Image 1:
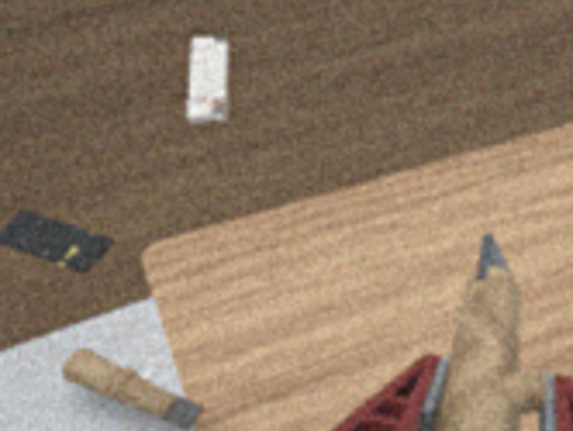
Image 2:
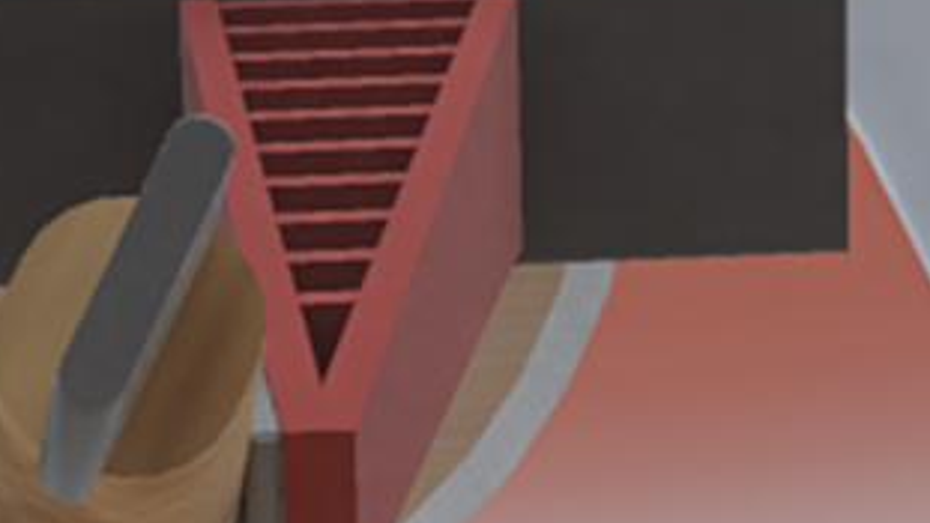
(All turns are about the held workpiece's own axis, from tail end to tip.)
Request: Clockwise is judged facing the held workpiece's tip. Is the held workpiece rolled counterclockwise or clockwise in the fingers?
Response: Clockwise

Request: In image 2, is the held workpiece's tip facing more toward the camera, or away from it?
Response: Toward

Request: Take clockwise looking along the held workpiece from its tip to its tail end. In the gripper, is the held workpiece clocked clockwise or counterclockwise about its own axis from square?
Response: Clockwise

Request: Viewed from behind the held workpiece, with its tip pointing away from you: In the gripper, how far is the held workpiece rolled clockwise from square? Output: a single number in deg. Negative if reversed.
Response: -27
